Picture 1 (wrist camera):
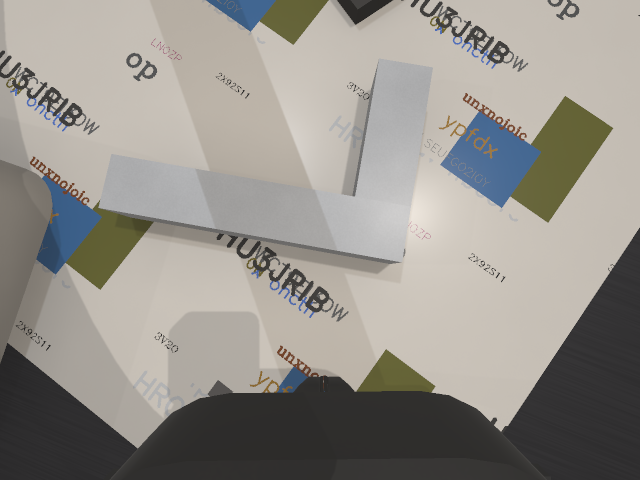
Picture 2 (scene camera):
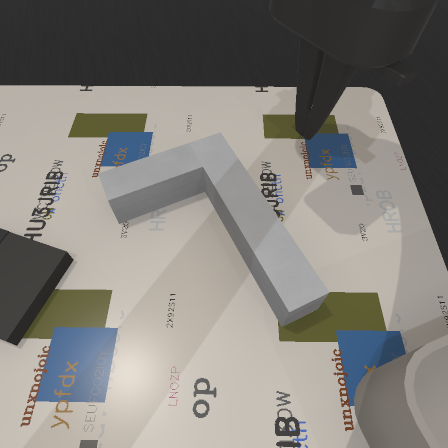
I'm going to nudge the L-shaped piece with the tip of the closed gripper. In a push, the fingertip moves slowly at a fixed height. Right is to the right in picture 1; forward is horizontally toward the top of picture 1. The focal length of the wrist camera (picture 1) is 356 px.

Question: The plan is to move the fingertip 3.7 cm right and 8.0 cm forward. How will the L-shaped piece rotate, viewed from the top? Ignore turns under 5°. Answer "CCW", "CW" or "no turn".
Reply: CCW

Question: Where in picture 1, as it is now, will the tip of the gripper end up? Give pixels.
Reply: [401, 204]

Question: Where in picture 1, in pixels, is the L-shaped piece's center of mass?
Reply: [302, 189]

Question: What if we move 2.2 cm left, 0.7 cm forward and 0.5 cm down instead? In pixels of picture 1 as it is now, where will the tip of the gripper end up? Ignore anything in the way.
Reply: [276, 361]

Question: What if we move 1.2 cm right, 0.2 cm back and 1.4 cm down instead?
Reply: [349, 375]

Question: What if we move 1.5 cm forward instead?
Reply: [323, 345]

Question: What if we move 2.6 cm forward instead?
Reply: [323, 321]
